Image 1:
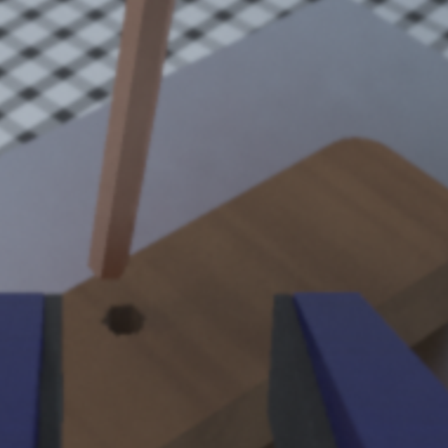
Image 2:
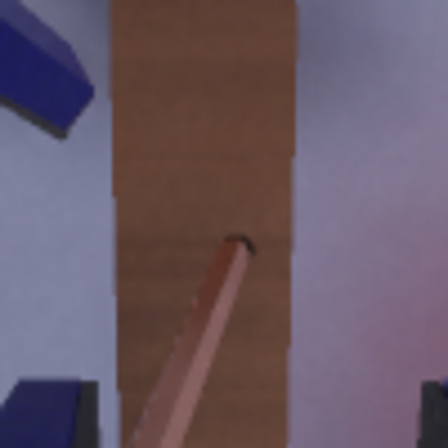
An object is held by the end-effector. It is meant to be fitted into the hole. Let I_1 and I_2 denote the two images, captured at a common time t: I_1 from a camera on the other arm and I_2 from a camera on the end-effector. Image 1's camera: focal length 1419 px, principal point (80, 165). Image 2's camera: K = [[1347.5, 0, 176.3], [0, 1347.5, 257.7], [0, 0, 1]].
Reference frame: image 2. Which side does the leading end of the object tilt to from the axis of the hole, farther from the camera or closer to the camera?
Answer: farther
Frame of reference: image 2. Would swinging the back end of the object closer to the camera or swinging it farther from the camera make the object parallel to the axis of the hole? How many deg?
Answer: farther, 3.2°
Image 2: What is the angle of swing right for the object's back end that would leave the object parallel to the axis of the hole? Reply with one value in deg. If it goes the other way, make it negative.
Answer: 8.7
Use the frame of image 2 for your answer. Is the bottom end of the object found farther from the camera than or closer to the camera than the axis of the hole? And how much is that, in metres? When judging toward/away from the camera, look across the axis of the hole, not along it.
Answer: closer, 0.0041 m
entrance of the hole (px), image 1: (124, 318)
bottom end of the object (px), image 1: (107, 266)
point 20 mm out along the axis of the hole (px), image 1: (129, 202)
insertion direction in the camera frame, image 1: [-0.01, 0.75, 0.66]
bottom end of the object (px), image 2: (232, 253)
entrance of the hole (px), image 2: (236, 251)
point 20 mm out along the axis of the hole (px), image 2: (242, 299)
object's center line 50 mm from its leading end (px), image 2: (175, 394)
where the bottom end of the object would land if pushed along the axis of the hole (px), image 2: (229, 225)
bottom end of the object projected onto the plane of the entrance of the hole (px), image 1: (104, 338)
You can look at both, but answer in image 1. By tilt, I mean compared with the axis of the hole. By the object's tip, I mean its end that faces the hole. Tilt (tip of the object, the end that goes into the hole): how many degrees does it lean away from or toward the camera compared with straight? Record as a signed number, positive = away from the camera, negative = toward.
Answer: 8.2°
